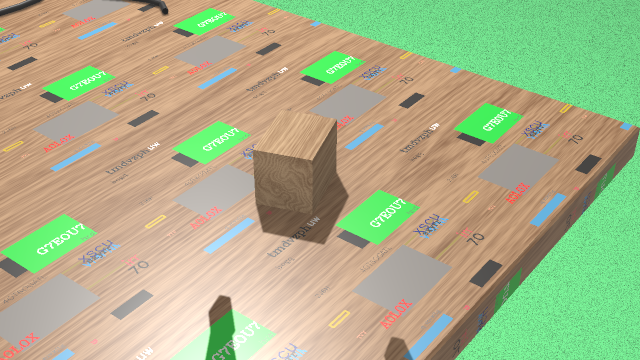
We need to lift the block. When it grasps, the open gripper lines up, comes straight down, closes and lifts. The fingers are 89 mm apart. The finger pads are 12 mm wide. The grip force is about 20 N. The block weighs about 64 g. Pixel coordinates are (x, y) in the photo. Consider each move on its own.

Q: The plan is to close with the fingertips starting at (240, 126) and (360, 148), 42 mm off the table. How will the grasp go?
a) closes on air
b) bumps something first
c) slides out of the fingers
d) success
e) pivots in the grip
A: d

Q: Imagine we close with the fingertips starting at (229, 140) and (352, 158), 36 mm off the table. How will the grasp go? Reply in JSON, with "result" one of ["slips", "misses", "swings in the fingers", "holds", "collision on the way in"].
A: {"result": "holds"}

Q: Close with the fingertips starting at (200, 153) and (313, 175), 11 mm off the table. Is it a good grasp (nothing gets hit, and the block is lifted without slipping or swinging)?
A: No.

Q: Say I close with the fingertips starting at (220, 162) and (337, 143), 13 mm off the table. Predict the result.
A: It slips out as the fingers close.

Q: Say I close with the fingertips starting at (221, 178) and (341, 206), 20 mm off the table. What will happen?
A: A finger catches its edge, and pushes it aside.

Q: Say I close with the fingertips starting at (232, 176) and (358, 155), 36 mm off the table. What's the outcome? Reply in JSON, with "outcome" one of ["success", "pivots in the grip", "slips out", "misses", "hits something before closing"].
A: {"outcome": "slips out"}

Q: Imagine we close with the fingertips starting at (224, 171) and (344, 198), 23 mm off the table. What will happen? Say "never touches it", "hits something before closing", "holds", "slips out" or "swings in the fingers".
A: holds

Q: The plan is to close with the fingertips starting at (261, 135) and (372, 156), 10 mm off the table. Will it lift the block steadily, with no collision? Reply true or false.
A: false

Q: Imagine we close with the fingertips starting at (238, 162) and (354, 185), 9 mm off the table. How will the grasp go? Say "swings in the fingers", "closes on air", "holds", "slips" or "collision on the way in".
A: holds

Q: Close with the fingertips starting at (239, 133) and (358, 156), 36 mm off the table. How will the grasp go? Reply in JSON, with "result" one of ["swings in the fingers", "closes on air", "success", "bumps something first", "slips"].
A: {"result": "success"}

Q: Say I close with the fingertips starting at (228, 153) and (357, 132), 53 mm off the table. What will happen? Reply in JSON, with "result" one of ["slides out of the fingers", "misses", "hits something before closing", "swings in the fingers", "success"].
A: {"result": "misses"}

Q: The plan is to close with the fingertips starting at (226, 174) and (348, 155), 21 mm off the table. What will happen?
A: It's held firmly, and lifts cleanly.
